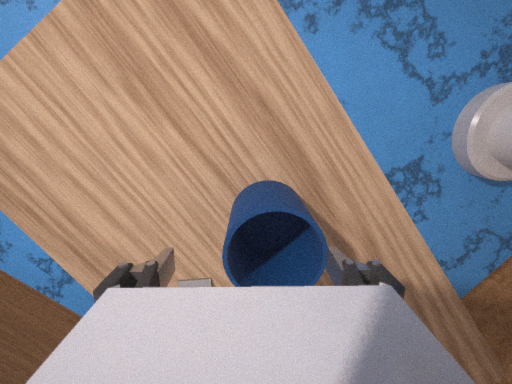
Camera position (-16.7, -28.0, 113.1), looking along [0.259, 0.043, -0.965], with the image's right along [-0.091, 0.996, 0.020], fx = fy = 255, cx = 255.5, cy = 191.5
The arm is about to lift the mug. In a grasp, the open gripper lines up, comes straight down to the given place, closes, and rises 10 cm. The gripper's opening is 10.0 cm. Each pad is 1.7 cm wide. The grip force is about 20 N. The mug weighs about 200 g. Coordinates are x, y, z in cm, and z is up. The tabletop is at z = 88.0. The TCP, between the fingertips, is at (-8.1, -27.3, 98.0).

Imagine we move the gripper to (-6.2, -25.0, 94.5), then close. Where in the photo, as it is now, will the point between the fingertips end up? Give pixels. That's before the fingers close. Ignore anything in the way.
(277, 259)

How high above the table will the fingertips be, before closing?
6.5 cm

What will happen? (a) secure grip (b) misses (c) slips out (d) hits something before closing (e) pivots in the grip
a

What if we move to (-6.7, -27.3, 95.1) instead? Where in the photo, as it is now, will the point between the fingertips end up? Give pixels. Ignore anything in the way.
(249, 255)

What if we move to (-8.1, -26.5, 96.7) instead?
(262, 249)

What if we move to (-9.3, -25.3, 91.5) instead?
(274, 210)

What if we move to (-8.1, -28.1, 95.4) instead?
(240, 239)

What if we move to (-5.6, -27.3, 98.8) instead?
(247, 299)

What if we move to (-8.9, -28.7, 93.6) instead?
(234, 221)

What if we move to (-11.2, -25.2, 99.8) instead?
(292, 227)

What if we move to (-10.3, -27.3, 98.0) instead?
(254, 227)
